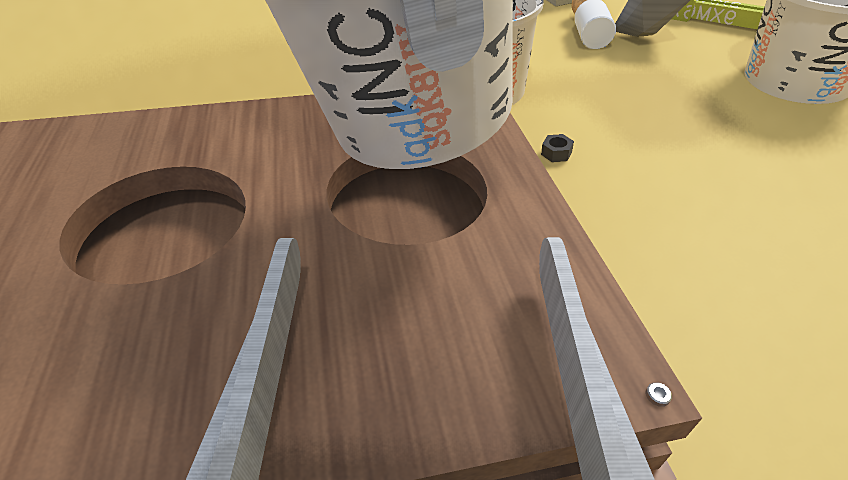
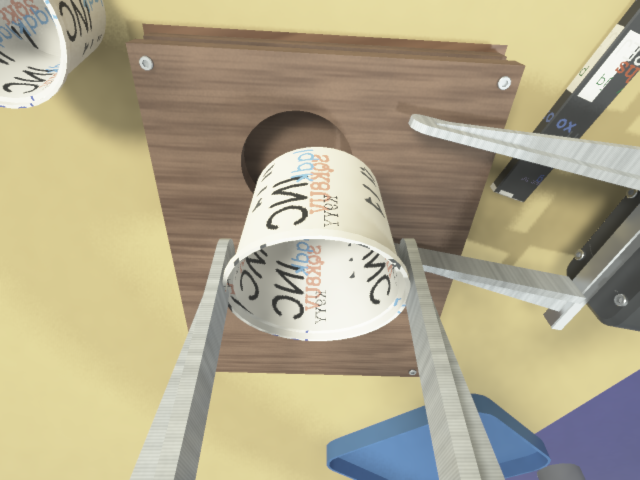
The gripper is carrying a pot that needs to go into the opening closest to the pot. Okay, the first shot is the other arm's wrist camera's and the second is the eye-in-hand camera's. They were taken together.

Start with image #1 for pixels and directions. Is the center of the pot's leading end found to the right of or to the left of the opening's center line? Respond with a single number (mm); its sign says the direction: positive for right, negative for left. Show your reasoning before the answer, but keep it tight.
Leading end at (422, 110), opening at (407, 188)
Gap along the axis ≈ 27.0 mm
Pushed straight in, it lands at (421, 205)
Its miss has a component of 13.9 px right
Scale that way ≈ 3.87 px/mm
Offset = 13.9 / 3.87 = 3.6 mm
Final answer: 3.6

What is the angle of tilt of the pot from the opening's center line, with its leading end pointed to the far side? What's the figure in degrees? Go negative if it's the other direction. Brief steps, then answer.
If it were straight, the pot would be seen about 60° from end-on
It's seen about 58° from end-on
Its rear end leans 60 - 58 = 2° to the near side, so its leading end points to the far side
Final answer: 2

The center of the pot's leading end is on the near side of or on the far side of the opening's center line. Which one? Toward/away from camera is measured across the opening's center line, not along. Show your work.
Image #1: leading end at (422, 110), opening at (407, 188)
Image #2: leading end at (317, 198), opening at (297, 167)
Let g be the gap along the axis, d the offset away from image #1's camera, and s the offset to the right in image #1
s ≈ 3.6 mm
In image #1 it looks 16.7 mm out along the axis: 0.78 g + 0.63 d - 0.01 s = 16.7
In image #2 it looks 7.2 mm across the axis (right is positive): -0.99 d + 0.13 s = 7.2
Solving: g = 26.9 mm, d = -6.8 mm
Final answer: near side

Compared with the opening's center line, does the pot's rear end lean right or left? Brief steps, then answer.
Leading end at (422, 110)
20 mm back along its center line: (400, 20)
If it were straight, that would be at (423, 15)
The difference has a component of 23.6 px left
At about 5.31 px/mm, that's 23.6 / 5.31 = 4.4 mm
Its rear end leans asin(4.4 / 20) = 13° that way, so its leading end points right
Final answer: left
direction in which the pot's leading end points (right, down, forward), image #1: [0.21, 0.66, 0.72]
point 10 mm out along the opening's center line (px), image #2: (296, 179)
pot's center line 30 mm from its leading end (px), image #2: (316, 275)
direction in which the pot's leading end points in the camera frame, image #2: [0.00, -0.75, 0.66]
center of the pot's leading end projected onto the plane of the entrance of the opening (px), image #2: (317, 162)

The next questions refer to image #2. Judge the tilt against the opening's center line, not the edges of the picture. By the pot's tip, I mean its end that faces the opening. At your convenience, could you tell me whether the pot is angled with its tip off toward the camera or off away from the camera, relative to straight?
Toward

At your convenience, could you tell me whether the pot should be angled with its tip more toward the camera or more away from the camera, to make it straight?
Away
